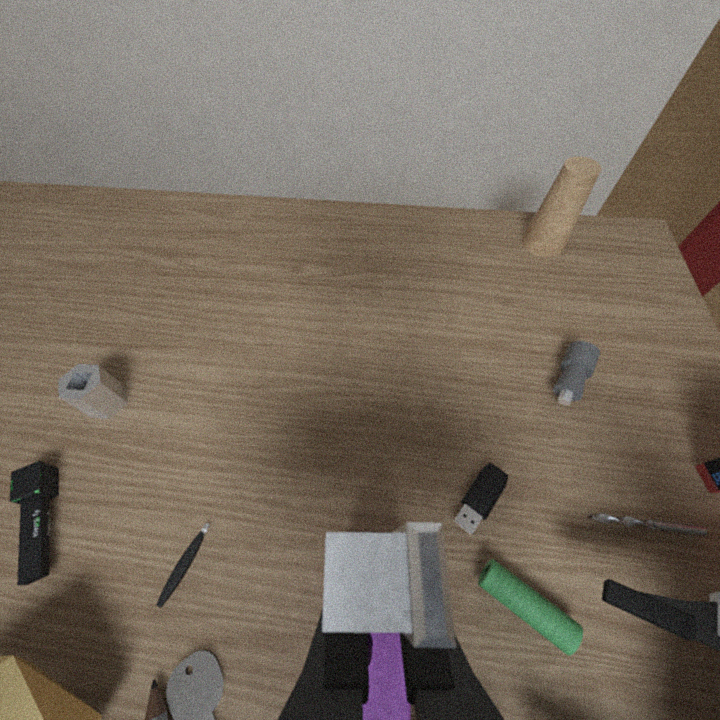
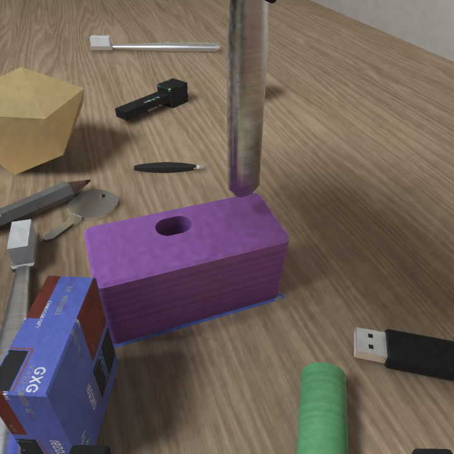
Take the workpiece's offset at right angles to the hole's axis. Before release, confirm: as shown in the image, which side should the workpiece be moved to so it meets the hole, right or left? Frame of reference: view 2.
Left

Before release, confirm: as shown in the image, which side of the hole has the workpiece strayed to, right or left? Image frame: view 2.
Right

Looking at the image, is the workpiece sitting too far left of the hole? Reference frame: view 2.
No

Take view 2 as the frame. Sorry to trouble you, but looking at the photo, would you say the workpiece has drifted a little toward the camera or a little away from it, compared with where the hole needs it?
away

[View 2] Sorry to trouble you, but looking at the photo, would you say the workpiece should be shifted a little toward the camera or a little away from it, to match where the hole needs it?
toward

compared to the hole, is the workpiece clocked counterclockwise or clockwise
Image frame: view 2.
counterclockwise

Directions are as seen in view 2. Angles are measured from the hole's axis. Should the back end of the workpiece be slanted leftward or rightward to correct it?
It should be slanted rightward.

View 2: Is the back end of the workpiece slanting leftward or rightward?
It slants leftward.

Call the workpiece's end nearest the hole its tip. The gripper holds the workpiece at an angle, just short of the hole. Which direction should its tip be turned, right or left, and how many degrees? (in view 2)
Left, 2.5 degrees
